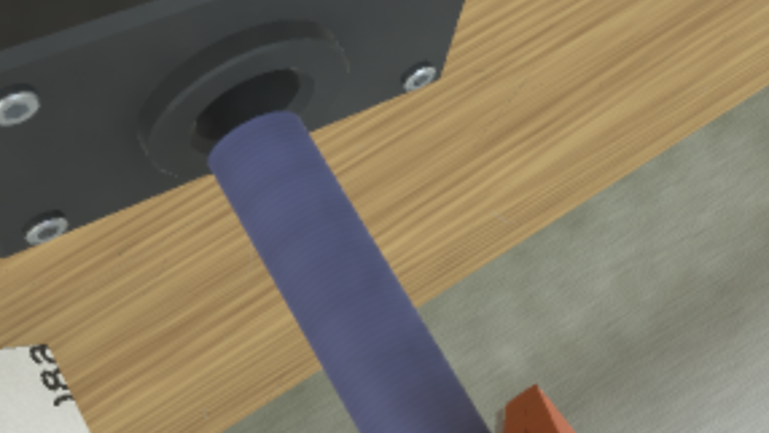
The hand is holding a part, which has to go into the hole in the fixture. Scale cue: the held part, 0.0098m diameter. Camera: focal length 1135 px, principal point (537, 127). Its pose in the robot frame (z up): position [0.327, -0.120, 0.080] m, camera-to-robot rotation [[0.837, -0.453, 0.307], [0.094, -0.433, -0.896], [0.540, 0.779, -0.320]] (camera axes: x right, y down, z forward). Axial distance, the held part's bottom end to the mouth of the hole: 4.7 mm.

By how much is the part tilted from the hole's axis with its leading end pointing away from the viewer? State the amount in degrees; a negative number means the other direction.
0.0

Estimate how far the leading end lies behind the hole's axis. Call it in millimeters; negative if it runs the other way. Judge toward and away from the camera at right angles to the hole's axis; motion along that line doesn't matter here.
-3.5

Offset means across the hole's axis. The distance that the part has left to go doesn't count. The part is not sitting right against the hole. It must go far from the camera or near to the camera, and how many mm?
Far from the camera, by 3.5 mm.

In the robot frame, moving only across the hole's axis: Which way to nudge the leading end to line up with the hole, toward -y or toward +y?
-y

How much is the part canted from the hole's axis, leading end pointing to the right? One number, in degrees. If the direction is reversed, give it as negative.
0.0

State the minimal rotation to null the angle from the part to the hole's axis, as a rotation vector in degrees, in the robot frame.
[0, 0, 0]

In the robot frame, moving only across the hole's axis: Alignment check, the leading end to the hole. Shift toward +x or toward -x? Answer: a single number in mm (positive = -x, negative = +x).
-1.7

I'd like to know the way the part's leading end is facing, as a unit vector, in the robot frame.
[0.00, 0.00, -1.00]

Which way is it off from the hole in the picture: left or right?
Left

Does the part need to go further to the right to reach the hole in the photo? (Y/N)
Y

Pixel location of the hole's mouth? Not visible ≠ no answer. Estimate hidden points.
(253, 112)

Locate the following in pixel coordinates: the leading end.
(255, 143)

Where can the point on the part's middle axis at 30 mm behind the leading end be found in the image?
(409, 406)

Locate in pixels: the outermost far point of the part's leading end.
(265, 160)

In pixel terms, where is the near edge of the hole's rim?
(239, 89)

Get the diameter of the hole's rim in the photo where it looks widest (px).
116 px

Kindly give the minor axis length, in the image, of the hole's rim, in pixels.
52 px

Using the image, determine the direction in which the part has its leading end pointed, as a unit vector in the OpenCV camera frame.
[-0.54, -0.78, 0.32]

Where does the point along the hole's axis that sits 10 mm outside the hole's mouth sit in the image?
(299, 190)

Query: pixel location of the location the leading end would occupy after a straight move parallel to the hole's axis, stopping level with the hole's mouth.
(233, 105)
